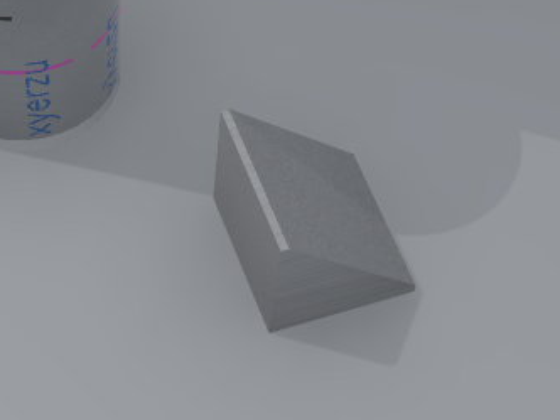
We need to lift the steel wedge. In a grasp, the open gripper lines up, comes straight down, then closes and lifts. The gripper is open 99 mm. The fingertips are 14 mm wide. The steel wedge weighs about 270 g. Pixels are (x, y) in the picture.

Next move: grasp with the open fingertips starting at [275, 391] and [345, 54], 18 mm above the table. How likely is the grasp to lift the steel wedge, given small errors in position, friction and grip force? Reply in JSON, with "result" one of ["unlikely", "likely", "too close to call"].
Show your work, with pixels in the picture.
Way in: clear.
The fingers overlap it by 20 mm from their tips.
They meet a corner or a slope.
That's too steep for friction to hold.
Answer: {"result": "unlikely"}
